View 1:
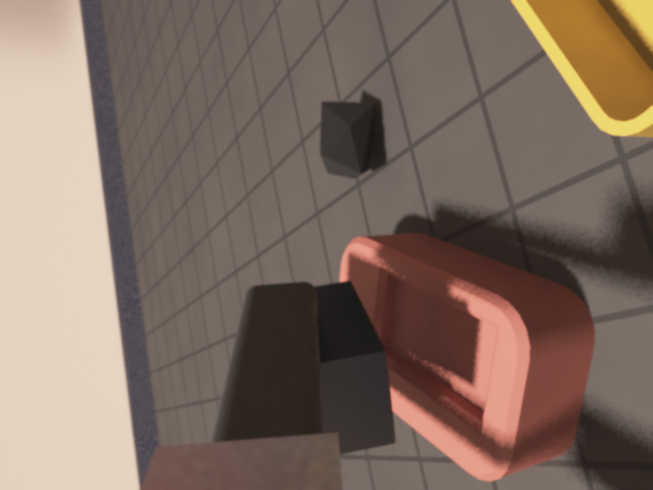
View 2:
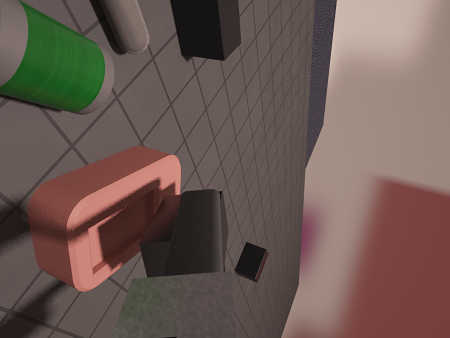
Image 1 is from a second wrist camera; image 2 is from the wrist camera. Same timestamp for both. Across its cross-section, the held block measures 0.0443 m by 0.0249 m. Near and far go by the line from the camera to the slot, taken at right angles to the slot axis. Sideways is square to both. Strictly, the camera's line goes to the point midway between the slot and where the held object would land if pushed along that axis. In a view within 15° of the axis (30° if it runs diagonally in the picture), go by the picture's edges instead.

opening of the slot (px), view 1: [425, 341]
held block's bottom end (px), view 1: [371, 352]
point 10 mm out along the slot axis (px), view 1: [396, 347]
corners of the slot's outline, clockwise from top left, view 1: [382, 273], [491, 329], [476, 423], [374, 351]
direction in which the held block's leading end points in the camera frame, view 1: [0.98, -0.16, 0.09]
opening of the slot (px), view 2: [129, 229]
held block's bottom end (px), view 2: [158, 238]
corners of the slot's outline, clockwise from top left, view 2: [91, 230], [156, 190], [156, 229], [96, 276]
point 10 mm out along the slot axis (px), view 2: [144, 236]
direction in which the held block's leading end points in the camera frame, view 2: [-0.99, 0.09, 0.11]
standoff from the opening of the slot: 17 mm
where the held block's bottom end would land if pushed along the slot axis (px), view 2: [130, 227]
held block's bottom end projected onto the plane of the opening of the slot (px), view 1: [421, 343]

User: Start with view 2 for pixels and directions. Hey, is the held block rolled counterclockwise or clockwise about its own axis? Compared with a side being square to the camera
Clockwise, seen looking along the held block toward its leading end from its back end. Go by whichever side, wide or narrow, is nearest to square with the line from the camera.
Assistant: counterclockwise

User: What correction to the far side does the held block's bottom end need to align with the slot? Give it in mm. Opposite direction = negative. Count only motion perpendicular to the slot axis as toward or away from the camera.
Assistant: 0

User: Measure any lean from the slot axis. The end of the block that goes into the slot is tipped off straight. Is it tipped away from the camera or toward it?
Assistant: toward

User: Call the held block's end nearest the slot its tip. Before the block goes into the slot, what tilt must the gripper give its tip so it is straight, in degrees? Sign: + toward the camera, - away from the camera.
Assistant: -8°

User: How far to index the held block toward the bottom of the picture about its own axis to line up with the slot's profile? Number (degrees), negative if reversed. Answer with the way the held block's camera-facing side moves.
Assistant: 0

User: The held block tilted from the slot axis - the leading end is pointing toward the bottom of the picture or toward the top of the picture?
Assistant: down

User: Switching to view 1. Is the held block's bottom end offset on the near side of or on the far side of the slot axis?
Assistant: far side

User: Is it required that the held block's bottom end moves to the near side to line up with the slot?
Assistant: yes

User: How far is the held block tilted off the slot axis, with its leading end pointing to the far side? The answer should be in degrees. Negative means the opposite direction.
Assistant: -26
